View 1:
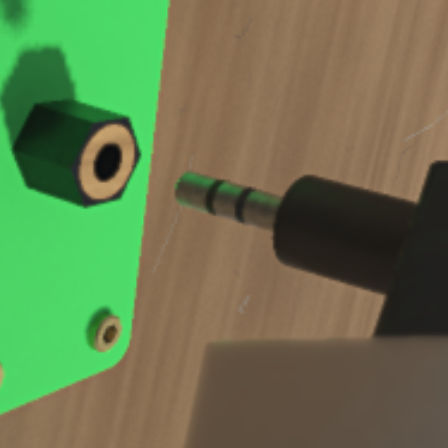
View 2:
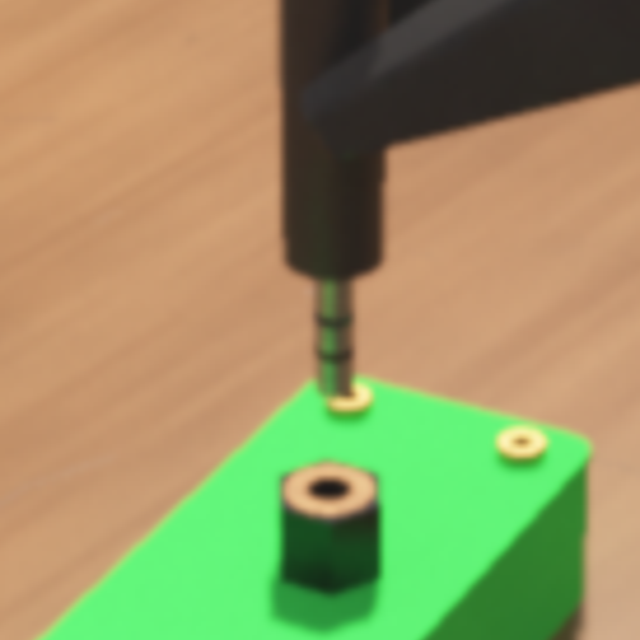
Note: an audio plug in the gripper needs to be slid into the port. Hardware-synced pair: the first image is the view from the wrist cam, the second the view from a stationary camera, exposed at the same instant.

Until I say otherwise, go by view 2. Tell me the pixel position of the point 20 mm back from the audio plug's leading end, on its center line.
(333, 193)

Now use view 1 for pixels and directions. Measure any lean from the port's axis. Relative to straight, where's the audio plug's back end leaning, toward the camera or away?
It's leaning toward the camera.

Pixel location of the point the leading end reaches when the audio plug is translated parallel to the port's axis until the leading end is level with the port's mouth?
(102, 161)

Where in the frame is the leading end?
(182, 187)

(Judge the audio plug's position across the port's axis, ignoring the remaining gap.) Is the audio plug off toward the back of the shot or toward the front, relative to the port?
Toward the front

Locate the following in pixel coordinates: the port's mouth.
(107, 162)

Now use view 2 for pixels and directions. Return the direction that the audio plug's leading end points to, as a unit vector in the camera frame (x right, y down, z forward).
[0.04, 0.82, 0.57]

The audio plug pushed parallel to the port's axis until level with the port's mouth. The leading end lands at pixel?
(335, 492)

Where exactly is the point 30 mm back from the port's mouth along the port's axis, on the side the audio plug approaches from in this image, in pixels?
(326, 186)

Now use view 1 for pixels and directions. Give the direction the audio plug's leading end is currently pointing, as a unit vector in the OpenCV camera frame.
[-0.89, -0.22, 0.41]

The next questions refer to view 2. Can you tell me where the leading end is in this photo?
(334, 393)

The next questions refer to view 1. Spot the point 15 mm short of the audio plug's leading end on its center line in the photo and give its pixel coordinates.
(309, 223)

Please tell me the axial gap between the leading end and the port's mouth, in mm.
10

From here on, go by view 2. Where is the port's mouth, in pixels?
(329, 489)

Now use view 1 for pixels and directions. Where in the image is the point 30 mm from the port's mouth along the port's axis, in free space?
(358, 243)
